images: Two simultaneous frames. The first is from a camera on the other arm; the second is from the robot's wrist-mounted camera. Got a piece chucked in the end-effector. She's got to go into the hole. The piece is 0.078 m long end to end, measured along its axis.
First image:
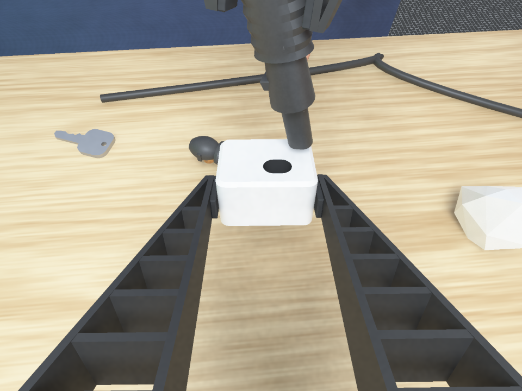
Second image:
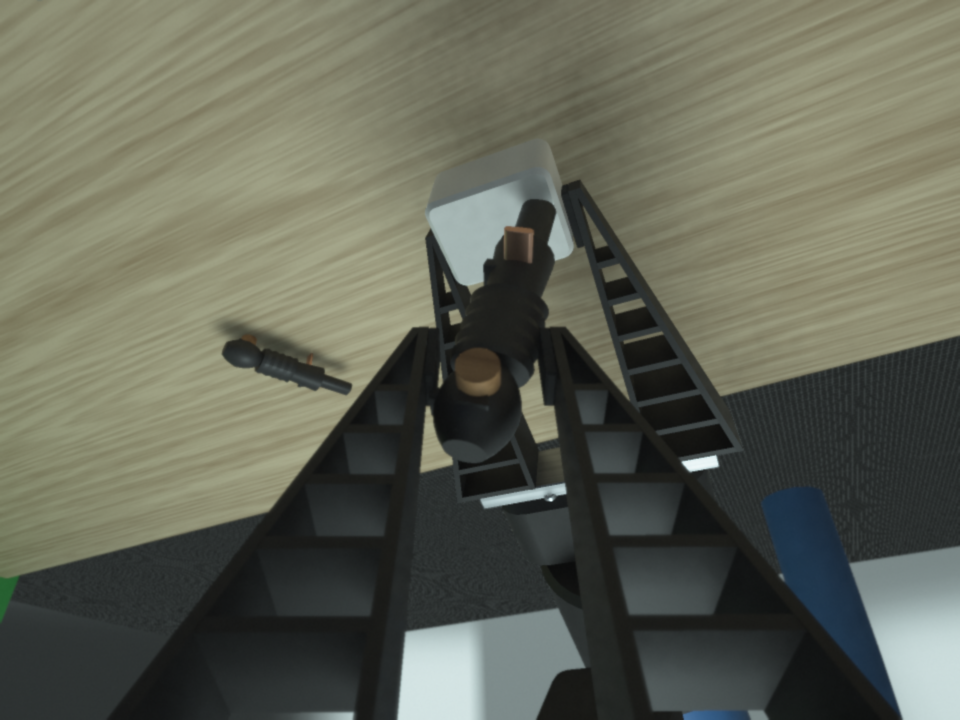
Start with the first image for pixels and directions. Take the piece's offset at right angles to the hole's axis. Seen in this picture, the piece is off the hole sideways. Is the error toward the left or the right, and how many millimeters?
Toward the right, 8.1 mm

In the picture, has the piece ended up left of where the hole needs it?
No

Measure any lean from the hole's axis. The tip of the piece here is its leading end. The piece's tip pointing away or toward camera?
away

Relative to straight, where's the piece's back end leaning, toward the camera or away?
It's leaning toward the camera.

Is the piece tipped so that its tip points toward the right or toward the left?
Its tip points toward the right.

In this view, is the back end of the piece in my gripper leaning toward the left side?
Yes

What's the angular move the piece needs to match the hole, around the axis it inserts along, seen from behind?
21 degrees counterclockwise

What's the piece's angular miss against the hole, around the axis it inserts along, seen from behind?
21 degrees clockwise

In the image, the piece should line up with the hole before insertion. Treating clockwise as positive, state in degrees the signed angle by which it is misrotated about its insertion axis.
+21°

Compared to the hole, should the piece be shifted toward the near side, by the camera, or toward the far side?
Toward the near side, 10.2 mm.
